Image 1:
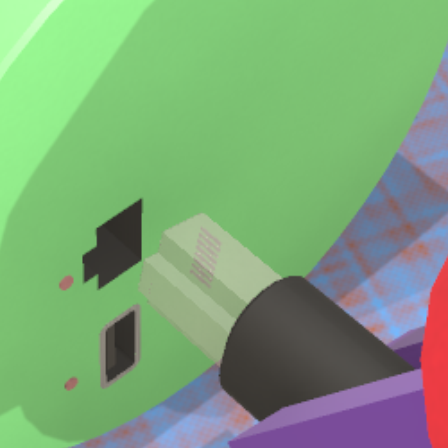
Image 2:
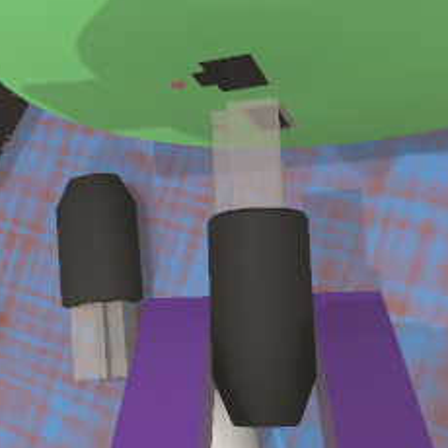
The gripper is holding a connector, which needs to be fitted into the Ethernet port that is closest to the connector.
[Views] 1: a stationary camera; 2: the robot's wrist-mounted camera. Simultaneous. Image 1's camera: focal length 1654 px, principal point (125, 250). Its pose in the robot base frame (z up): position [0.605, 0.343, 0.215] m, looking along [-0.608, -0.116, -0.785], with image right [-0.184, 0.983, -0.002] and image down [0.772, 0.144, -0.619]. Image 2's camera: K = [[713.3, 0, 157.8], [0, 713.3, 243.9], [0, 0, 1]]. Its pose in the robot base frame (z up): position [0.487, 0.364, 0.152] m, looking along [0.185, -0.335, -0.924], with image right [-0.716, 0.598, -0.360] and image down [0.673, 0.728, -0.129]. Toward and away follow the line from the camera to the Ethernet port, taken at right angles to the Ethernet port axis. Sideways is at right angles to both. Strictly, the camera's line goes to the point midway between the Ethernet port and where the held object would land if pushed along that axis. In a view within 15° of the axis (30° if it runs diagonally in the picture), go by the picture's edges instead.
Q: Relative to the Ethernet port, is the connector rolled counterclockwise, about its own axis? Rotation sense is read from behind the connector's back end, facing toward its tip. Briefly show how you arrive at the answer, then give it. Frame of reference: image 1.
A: Across its tip, its midline runs from (146, 270) to (199, 243)
Matched to the Ethernet port, that would run from (146, 276) to (200, 238)
So it's rolled about 13° clockwise
Answer: no
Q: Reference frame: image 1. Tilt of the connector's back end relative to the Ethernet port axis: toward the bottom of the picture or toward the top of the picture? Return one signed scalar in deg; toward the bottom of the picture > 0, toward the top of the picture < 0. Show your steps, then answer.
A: Tip at (173, 256)
20 mm back along its center line: (291, 357)
If it were straight, that would be at (290, 360)
The difference has a component of 2.5 px toward the top of the picture
At about 8.74 px/mm, that's 2.5 / 8.74 = 0.3 mm
Its back end leans asin(0.3 / 20) = 1° that way, so its tip points toward the bottom of the picture
Answer: -1
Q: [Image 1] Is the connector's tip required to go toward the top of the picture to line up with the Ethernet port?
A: no
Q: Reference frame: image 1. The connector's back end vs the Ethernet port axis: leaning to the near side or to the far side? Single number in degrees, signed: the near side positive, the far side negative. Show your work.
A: If it were straight, the connector would be seen about 63° from end-on
It's seen about 62° from end-on
Its back end leans 63 - 62 = 1° to the near side, so its tip points to the far side
Answer: 1
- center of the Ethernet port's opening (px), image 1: (119, 244)
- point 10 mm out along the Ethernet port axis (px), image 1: (174, 294)
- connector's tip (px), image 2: (252, 113)
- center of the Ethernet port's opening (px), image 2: (235, 74)
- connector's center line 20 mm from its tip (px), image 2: (258, 257)
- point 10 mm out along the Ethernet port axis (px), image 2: (238, 142)
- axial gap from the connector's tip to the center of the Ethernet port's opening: 6.8 mm
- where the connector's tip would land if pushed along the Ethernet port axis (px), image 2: (250, 66)
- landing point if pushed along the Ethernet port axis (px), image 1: (135, 223)
